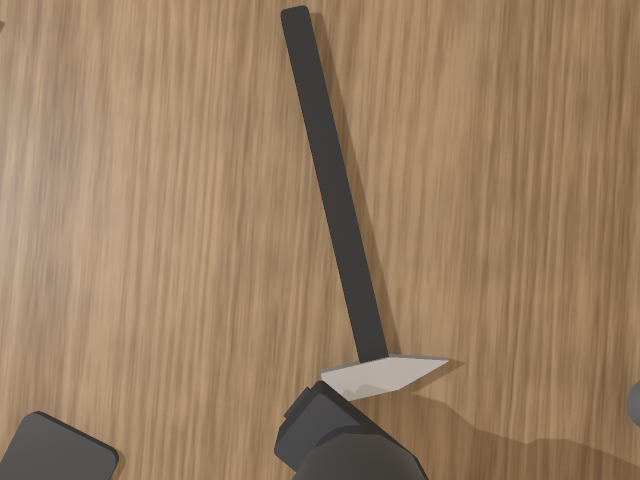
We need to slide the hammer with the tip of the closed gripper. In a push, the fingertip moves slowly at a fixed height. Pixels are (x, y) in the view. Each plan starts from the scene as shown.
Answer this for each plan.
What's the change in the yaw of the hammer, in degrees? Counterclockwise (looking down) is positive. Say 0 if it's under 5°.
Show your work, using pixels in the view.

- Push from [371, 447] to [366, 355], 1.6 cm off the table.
Center of mass: [367, 344]
Looking along the push, its line passes 0.1 cm left of the center of mass.
That leaves almost no lever to turn it.
Answer: 0

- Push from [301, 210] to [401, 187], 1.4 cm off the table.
Center of mass: [367, 344]
Looking along the push, its line passes 10.2 cm left of the center of mass.
Pushing on the left turns it clockwise.
Answer: -30
